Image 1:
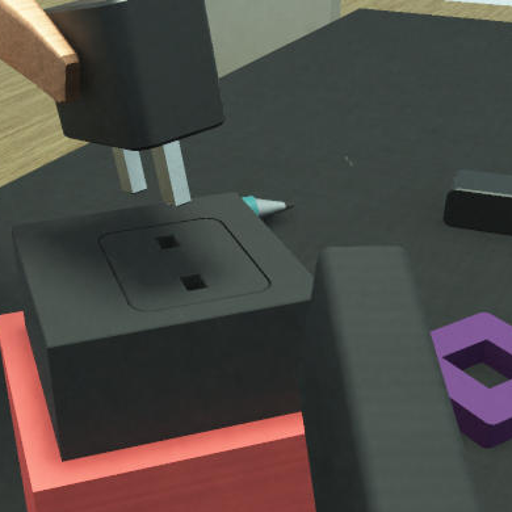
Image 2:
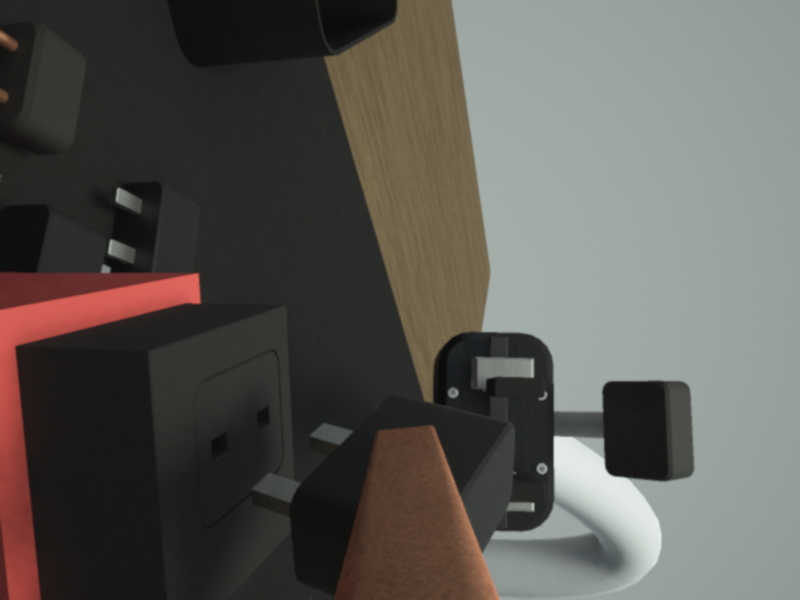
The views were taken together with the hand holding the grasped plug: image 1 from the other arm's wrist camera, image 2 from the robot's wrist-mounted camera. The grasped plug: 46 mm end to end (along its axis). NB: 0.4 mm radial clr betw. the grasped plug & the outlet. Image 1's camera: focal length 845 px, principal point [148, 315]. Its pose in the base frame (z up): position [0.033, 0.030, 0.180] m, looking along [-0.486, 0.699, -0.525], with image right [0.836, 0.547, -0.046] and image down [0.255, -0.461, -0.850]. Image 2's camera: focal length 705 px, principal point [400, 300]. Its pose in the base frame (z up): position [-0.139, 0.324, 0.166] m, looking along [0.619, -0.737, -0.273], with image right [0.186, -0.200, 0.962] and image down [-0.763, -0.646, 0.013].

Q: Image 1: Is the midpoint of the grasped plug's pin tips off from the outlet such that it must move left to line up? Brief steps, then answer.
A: Leading end at [155, 197], outlet at [179, 260]
Gap along the axis ≈ 14.7 mm
Pushed straight in, it lands at [157, 251]
Its miss has a component of 21.9 px left
Scale that way ≈ 4.05 px/mm
Offset = 21.9 / 4.05 = 5.4 mm
Final answer: no

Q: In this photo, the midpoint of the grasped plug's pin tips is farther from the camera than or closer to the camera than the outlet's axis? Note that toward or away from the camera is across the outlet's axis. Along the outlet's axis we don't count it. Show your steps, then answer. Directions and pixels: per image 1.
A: Image 1: leading end at [155, 197], outlet at [179, 260]
Image 2: leading end at [289, 460], outlet at [243, 431]
Let g be the gap along the axis, d the offset away from image 1's camera, and s the offset to the right in image 1
s ≈ -5.4 mm
In image 1 it looks 15.4 mm out along the axis: 0.88 g + 0.47 d + 0.01 s = 15.4
In image 2 it looks 10.8 mm out along the axis: 0.89 g - 0.46 d - 0.04 s = 10.8
Solving: g = 14.7 mm, d = 5.4 mm
Final answer: farther

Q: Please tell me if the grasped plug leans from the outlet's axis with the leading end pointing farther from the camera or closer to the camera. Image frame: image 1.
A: closer

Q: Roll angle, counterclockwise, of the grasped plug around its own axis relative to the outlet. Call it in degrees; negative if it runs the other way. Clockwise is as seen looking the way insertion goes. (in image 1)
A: +14

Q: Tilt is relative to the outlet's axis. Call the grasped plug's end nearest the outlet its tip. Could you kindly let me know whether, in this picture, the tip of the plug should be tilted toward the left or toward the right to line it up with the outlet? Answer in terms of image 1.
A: The tip should be tilted toward the left.

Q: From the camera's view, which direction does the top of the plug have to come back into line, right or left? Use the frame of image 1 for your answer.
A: Right
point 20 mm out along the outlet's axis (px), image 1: [177, 184]
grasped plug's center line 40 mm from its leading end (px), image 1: [117, 25]
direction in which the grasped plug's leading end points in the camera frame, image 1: [0.21, 0.90, 0.38]
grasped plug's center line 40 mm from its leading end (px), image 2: [449, 511]
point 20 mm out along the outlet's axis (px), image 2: [320, 436]
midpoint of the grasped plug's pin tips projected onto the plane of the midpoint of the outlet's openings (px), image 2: [231, 455]

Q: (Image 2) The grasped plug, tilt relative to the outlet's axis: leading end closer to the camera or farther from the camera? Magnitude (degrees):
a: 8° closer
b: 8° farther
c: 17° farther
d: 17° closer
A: b
